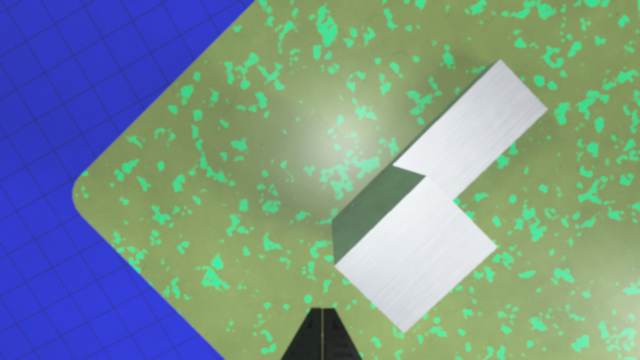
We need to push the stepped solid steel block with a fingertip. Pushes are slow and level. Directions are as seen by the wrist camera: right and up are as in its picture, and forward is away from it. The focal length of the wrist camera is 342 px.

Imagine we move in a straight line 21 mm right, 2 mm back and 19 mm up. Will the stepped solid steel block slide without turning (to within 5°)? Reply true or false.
true
